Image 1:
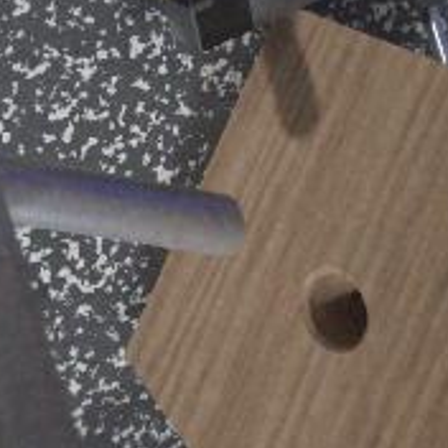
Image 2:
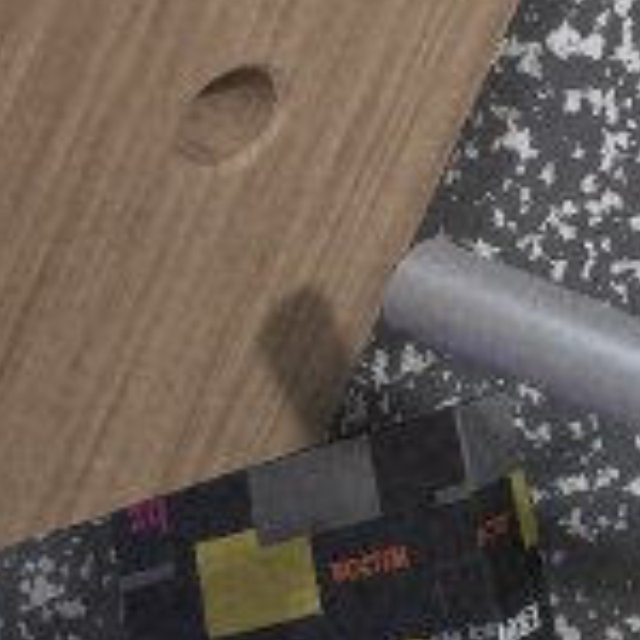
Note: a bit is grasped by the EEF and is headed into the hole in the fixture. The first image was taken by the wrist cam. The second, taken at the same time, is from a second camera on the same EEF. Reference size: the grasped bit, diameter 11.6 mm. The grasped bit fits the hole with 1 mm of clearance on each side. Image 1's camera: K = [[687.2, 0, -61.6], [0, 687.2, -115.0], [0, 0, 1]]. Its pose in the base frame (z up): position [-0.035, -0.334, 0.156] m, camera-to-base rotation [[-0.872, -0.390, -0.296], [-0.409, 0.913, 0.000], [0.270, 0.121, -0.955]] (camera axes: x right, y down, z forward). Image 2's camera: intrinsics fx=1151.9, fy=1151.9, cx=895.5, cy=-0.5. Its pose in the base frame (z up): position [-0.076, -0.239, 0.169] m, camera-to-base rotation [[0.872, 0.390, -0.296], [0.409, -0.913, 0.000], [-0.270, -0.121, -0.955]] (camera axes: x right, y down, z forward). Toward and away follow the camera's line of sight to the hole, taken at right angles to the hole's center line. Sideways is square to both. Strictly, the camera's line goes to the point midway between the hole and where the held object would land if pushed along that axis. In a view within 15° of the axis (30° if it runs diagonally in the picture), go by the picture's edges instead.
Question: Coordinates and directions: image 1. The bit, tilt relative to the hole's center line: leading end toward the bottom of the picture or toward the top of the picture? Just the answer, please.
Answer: Up
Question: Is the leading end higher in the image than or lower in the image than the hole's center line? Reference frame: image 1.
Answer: Higher
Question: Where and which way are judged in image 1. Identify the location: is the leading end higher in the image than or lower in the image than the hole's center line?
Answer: Higher
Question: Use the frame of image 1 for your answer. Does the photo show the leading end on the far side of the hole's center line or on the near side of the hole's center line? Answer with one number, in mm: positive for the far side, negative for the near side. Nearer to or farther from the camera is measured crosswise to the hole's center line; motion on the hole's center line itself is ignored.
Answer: 1.9
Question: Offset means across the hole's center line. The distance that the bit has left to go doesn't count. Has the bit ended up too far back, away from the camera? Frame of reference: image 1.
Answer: Yes
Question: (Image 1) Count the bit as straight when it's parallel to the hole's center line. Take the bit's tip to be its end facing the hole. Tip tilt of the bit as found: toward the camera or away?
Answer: As found, the tip is tilted 4° toward the camera.
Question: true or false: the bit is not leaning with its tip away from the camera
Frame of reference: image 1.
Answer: true
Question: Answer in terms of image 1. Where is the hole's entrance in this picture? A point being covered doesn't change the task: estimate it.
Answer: [332, 308]
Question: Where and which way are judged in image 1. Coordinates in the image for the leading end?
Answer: [228, 225]
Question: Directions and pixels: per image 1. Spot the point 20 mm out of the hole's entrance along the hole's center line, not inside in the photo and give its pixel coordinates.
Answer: [263, 287]
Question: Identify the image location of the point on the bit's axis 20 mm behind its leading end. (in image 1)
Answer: [146, 211]
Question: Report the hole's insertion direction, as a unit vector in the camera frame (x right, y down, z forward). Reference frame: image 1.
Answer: [0.87, 0.39, 0.30]
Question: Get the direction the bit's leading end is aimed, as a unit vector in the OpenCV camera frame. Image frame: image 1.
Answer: [0.92, 0.27, 0.27]
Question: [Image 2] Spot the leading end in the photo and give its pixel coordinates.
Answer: [410, 280]
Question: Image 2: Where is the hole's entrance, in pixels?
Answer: [235, 120]
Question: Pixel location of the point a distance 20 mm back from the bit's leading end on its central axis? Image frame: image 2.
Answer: [548, 337]
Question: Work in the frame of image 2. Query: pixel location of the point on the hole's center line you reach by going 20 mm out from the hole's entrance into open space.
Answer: [352, 190]
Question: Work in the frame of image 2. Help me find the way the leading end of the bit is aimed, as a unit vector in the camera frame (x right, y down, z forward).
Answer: [-0.92, -0.27, 0.27]
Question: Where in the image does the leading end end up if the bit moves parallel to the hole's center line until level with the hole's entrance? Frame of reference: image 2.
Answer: [243, 177]
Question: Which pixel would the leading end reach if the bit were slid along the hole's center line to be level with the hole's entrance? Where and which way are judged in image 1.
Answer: [327, 257]
